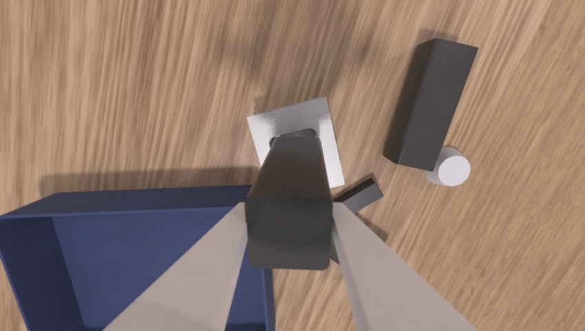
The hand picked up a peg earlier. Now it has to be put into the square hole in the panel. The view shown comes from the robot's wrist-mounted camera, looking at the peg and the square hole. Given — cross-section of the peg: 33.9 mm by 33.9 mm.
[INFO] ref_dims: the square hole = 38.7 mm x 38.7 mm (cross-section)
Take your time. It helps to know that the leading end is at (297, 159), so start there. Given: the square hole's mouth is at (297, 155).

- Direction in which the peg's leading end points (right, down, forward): [0.06, -0.33, 0.94]
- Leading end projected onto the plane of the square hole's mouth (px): (297, 154)
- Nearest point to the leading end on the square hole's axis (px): (297, 160)
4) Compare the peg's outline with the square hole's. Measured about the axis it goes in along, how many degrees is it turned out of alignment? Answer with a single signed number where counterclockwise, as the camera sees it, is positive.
-14.3 degrees
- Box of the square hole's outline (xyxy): [267, 126, 326, 183]
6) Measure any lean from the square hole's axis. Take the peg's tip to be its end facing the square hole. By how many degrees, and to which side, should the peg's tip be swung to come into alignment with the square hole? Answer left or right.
2.7 degrees, left
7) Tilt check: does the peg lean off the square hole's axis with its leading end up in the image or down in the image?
Up
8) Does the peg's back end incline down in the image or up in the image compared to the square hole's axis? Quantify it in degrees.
Down, 4.8°
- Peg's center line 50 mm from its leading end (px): (294, 187)
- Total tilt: 5.5°
